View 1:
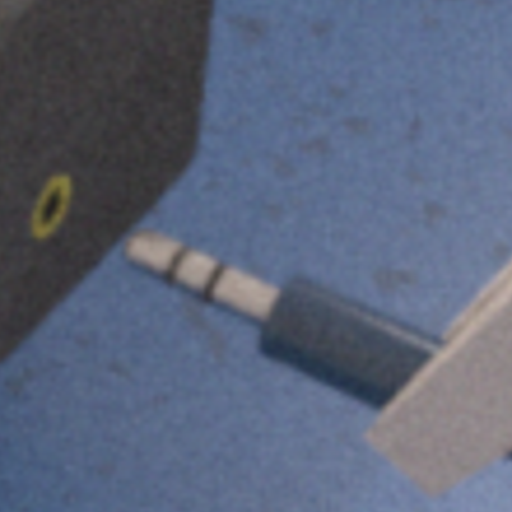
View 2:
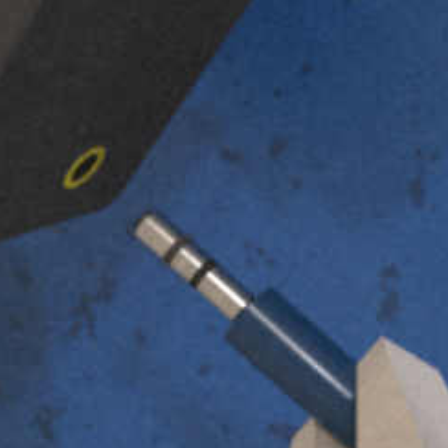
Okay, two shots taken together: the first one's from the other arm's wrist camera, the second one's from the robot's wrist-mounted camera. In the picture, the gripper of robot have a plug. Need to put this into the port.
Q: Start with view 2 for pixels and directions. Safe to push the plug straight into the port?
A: Yes. It's lined up and straight, so guide it straight in.
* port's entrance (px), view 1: (51, 206)
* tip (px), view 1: (131, 244)
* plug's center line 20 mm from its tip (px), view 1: (347, 345)
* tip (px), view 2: (143, 219)
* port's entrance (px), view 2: (84, 167)
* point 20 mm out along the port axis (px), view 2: (234, 300)
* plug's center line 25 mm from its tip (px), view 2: (330, 385)
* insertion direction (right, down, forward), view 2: [-0.75, -0.67, -0.01]
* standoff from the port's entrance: 7.9 mm
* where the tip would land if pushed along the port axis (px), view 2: (84, 167)
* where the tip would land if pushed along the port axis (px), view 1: (51, 206)
